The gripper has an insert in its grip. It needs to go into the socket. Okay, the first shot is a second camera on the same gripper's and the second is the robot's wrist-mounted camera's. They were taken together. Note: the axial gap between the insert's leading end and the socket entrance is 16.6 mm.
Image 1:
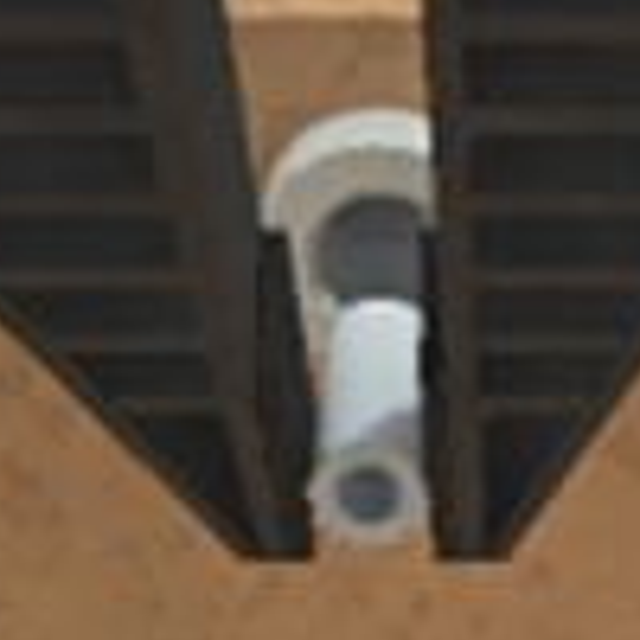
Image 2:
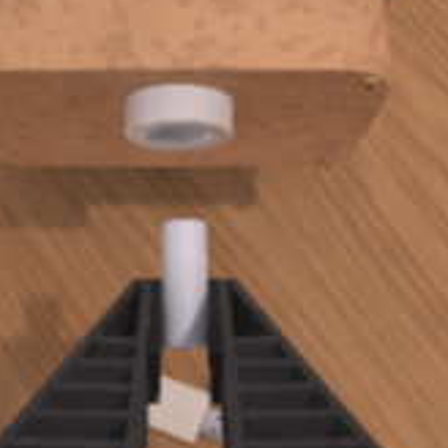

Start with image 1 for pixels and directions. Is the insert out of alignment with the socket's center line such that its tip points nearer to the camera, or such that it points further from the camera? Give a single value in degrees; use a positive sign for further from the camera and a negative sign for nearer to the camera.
0
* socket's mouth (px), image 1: (379, 261)
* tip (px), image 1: (381, 350)
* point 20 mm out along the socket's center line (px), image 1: (365, 370)
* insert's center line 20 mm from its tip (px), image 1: (369, 477)
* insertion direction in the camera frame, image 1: [0.00, -0.57, 0.82]
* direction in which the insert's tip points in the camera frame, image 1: [-0.01, -0.57, 0.82]
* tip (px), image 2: (184, 224)
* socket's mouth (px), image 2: (178, 136)
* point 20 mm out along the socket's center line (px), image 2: (178, 242)
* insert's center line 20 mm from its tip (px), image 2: (185, 334)
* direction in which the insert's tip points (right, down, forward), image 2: [-0.01, -0.95, 0.32]
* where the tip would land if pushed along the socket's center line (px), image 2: (184, 136)
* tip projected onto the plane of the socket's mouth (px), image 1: (391, 261)
